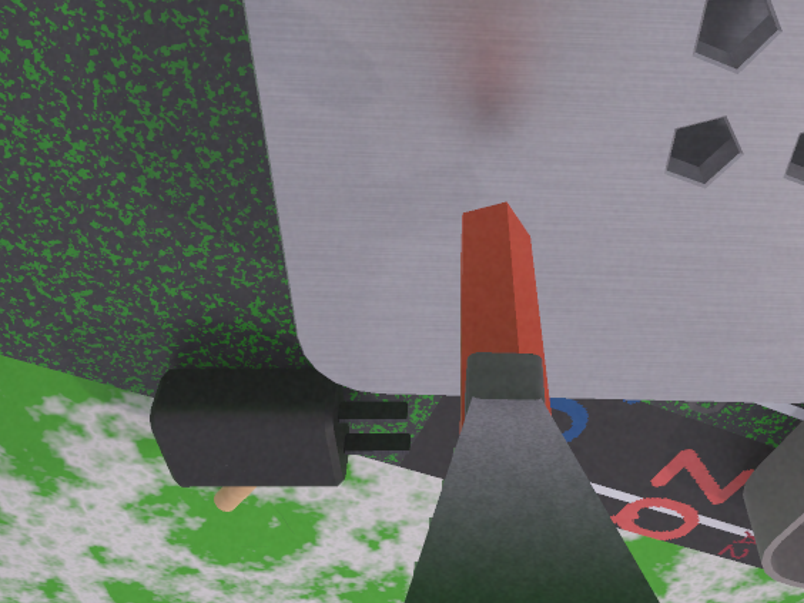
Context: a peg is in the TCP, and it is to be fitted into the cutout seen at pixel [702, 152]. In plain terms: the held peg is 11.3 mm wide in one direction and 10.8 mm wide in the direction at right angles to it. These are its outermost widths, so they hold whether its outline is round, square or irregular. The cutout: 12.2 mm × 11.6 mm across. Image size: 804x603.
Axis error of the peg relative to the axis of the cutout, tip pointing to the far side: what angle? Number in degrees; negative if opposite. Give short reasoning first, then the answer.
If it were straight, the peg would be seen about 35° from end-on
It's seen about 29° from end-on
Its rear end leans 35 - 29 = 6° to the near side, so its tip points to the far side
Answer: 6

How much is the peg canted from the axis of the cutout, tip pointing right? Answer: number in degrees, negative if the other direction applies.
-2

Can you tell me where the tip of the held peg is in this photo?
(492, 234)

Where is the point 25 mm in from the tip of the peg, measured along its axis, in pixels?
(497, 328)

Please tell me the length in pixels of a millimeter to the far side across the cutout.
5.3

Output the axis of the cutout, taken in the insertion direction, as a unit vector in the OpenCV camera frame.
[-0.01, -0.76, 0.65]

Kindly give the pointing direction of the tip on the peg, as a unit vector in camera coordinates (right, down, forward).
[-0.01, -0.69, 0.73]

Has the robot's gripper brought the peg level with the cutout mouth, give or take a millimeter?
No

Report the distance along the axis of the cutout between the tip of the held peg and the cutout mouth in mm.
18.6 mm

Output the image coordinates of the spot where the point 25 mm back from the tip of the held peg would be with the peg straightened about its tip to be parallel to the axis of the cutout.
(496, 343)
